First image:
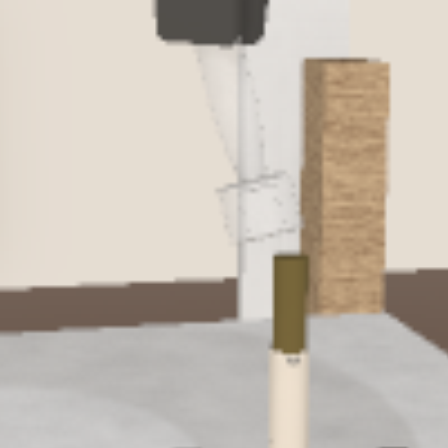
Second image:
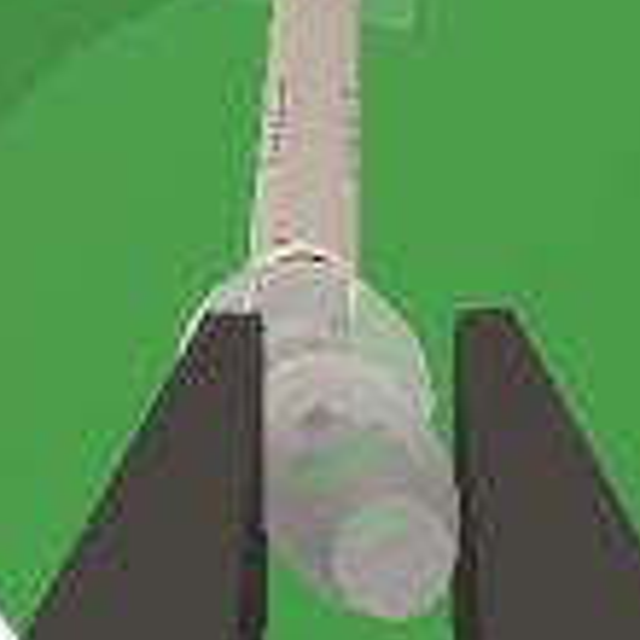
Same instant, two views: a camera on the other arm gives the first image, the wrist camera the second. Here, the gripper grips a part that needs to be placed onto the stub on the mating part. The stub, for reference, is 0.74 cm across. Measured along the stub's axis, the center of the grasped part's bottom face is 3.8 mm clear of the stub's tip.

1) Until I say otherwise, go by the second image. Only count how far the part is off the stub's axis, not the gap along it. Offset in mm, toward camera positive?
5.2 mm
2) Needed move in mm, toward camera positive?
-5.2 mm
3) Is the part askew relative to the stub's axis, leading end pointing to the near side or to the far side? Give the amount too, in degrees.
19.0° to the far side
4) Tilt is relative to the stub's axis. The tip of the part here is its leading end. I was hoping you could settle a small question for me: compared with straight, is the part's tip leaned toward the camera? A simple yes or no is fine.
No
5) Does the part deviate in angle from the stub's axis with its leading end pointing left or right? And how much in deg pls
4.8° left
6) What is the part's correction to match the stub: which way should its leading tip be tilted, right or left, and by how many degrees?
Right, 4.8 degrees
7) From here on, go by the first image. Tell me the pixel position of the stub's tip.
[290, 256]
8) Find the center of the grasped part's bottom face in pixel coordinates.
[267, 236]
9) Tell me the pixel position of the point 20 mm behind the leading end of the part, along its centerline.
[243, 143]
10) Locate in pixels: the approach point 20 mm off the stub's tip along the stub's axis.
[292, 160]
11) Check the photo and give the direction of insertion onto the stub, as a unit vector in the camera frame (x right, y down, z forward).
[-0.02, 0.98, 0.21]
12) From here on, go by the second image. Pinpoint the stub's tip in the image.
[295, 420]
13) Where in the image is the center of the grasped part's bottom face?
[293, 376]
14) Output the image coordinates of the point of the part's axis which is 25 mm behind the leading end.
[326, 435]
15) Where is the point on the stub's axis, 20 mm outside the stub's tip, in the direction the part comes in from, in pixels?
[287, 573]
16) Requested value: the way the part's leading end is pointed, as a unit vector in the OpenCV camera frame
[-0.12, 0.03, 0.99]
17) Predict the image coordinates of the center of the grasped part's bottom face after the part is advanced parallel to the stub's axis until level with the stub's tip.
[294, 350]
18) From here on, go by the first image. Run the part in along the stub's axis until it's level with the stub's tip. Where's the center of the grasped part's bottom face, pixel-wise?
[267, 254]
